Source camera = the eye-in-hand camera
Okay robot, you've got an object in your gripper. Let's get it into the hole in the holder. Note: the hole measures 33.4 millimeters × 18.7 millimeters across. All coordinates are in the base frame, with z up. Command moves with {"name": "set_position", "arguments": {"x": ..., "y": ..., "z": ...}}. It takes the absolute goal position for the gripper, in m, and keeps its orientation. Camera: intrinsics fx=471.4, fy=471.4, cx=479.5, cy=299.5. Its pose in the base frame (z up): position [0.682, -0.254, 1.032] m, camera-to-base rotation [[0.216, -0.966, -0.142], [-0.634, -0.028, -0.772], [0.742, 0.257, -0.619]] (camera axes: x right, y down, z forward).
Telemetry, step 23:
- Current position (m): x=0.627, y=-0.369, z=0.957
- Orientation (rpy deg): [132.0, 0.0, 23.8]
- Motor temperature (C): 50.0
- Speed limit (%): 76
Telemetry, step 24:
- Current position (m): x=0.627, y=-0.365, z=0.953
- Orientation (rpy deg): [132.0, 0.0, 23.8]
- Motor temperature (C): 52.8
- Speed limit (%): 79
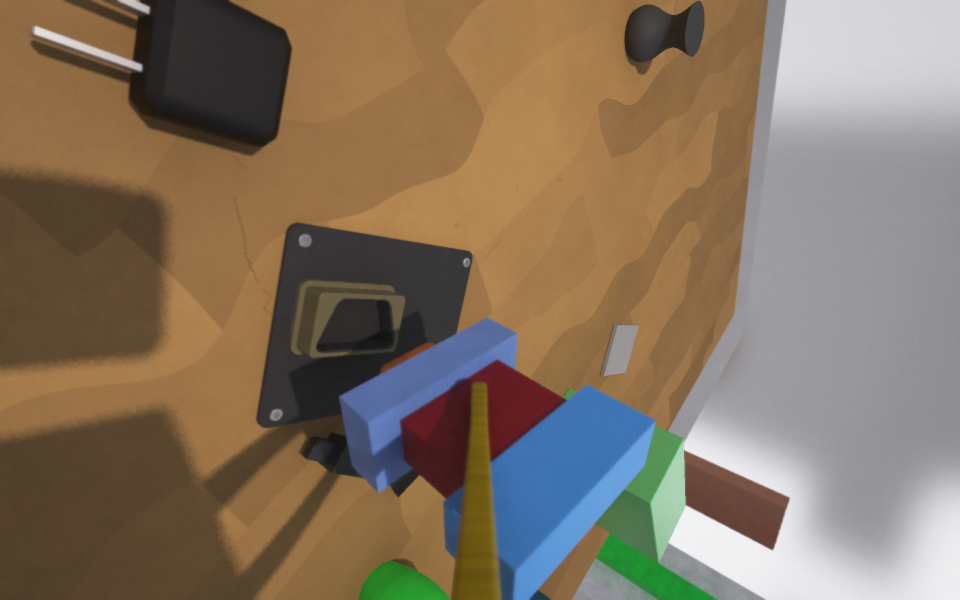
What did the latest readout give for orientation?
[132.0, 0.0, 23.8]
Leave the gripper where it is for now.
{"name": "set_position", "arguments": {"x": 0.627, "y": -0.365, "z": 0.953}}
